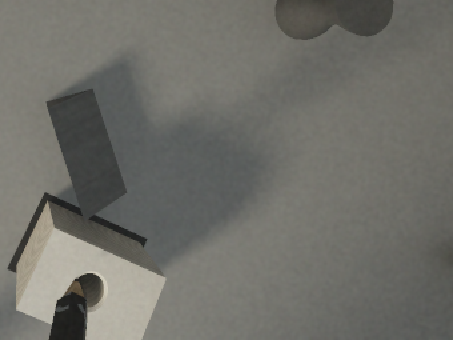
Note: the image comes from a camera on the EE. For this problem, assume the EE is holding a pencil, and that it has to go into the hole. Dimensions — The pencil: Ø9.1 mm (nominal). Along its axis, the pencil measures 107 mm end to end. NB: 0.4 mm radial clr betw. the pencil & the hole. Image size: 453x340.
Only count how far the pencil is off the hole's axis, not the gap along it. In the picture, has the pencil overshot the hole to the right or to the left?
It has overshot to the left.
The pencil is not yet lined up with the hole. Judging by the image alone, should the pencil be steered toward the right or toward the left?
Toward the right
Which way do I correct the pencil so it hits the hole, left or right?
right
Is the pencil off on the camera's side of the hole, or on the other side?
the camera's side
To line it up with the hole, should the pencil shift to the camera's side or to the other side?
the other side
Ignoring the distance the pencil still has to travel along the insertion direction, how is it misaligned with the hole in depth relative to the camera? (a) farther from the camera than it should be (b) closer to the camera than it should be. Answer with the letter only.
b
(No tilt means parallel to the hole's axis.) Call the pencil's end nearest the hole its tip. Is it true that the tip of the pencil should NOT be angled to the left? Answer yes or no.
no
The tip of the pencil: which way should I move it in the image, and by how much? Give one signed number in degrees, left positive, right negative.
13°
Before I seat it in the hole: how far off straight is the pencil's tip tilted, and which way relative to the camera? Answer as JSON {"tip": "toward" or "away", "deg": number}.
{"tip": "toward", "deg": 4}
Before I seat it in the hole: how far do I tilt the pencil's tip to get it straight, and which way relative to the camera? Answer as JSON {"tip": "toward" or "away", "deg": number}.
{"tip": "away", "deg": 4}
